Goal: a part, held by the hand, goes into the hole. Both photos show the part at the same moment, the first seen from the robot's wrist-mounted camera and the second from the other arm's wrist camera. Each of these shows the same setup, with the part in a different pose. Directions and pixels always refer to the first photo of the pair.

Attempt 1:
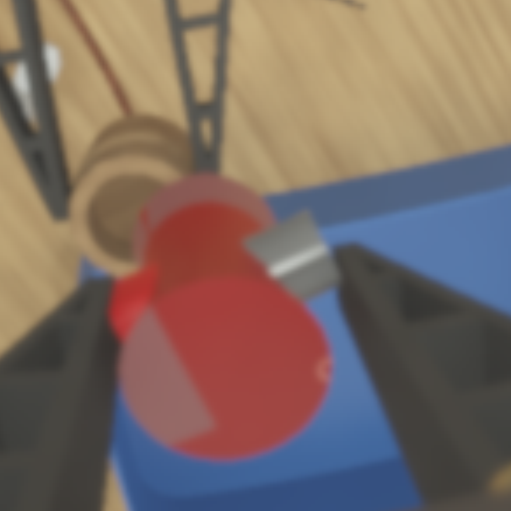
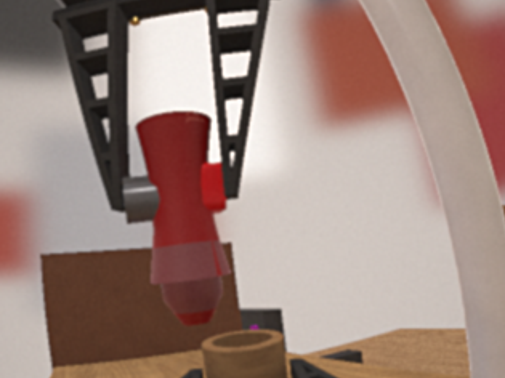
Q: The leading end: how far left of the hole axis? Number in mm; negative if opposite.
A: -14

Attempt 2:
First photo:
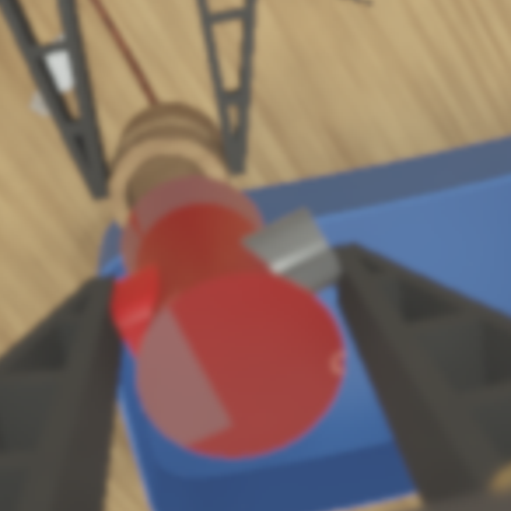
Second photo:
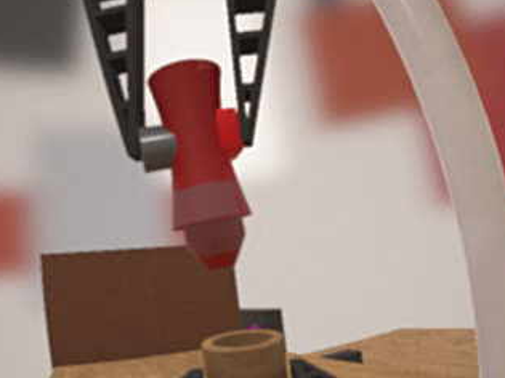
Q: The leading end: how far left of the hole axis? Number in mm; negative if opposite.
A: -4

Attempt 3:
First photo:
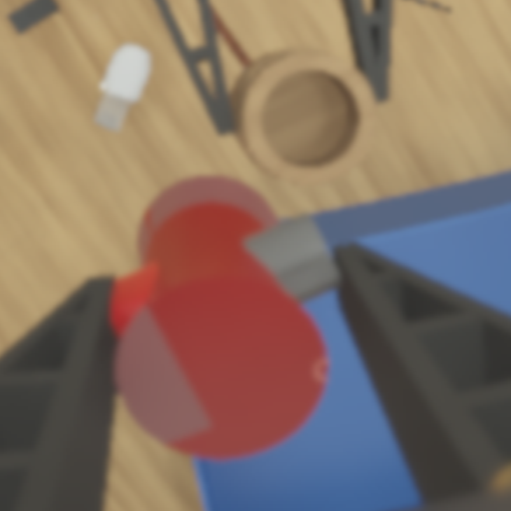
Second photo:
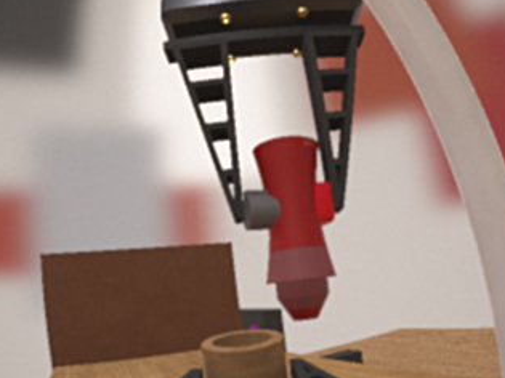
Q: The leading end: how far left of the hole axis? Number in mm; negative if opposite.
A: 22

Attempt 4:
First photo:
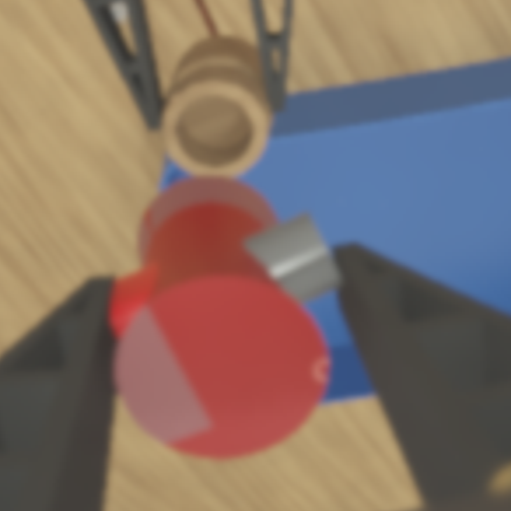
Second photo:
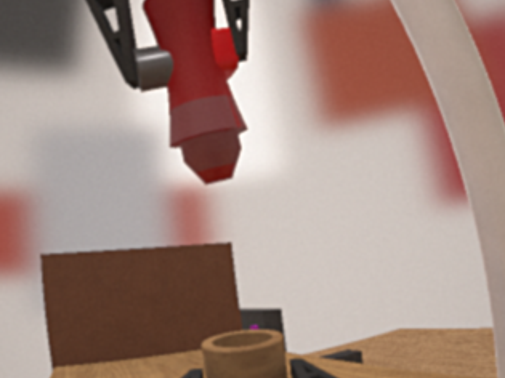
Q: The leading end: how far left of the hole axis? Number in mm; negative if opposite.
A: -2
